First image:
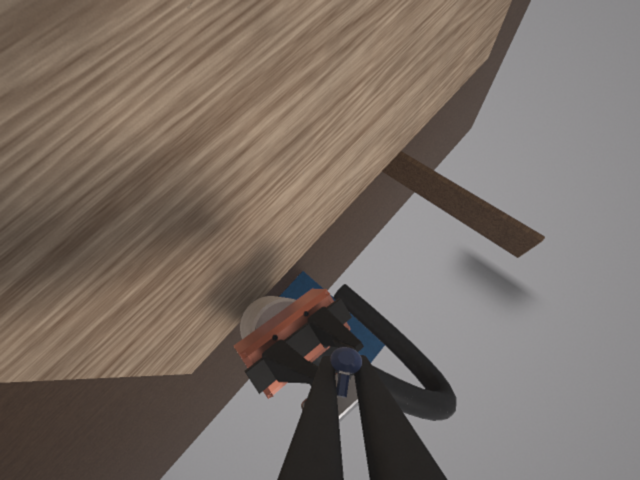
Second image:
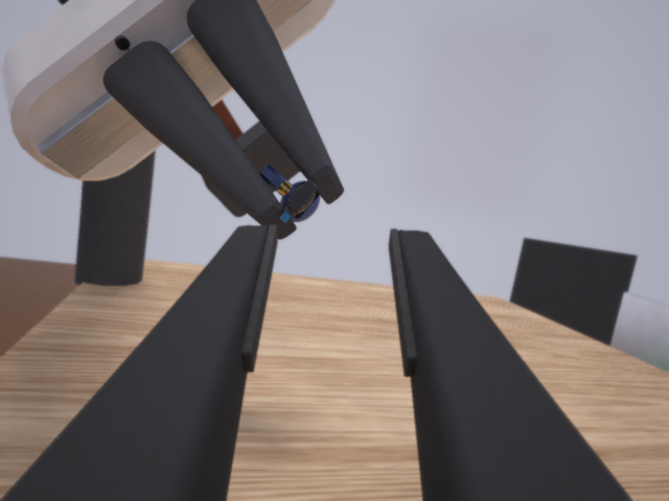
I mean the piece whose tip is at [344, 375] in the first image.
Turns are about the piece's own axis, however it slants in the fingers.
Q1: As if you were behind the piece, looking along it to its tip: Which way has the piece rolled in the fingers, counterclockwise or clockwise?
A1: clockwise
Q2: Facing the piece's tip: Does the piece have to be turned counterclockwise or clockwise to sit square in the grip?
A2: clockwise
